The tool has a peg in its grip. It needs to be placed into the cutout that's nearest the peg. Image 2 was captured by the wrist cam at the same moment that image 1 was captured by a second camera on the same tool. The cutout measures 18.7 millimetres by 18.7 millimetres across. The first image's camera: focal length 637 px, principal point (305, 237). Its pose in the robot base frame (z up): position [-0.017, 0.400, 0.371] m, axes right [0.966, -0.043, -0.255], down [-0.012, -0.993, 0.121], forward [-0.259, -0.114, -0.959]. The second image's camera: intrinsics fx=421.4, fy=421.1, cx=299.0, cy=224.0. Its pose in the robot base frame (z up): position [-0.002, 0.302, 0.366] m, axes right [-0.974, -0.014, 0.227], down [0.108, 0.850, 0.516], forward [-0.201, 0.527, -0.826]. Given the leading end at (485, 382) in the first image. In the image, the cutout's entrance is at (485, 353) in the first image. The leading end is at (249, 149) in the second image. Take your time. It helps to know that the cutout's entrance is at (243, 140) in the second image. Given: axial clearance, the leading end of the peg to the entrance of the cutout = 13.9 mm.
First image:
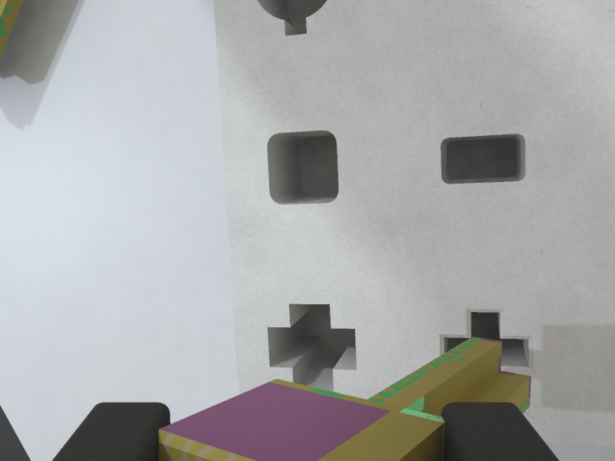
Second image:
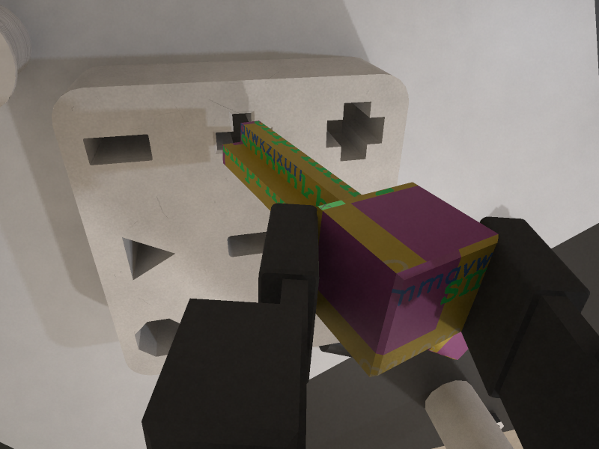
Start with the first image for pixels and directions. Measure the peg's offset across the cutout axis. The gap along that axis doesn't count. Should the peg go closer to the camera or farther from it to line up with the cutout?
Closer
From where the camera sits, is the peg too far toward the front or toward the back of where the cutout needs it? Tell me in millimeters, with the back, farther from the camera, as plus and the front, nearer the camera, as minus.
+2 mm
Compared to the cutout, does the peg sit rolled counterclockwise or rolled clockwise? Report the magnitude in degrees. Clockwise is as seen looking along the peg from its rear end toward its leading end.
Clockwise, 3°
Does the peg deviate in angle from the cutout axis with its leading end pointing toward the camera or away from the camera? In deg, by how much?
Away, 4°
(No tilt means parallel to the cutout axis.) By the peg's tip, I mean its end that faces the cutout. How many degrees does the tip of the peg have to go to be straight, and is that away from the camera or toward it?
4°, toward the camera
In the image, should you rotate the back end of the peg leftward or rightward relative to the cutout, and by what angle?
Rightward, 18°
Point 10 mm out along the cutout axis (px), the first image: (486, 367)
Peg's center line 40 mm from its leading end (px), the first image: (404, 448)
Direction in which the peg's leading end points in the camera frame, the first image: [0.55, -0.07, 0.83]
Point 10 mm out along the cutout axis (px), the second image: (247, 151)
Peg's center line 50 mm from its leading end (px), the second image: (341, 228)
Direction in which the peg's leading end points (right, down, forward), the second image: [-0.52, -0.50, 0.69]
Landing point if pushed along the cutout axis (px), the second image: (244, 134)
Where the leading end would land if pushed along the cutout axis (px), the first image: (484, 361)
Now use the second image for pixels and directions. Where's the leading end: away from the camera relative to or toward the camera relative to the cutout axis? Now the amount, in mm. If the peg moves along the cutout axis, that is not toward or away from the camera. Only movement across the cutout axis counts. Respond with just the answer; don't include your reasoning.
Toward, 2 mm
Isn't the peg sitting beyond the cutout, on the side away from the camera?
No
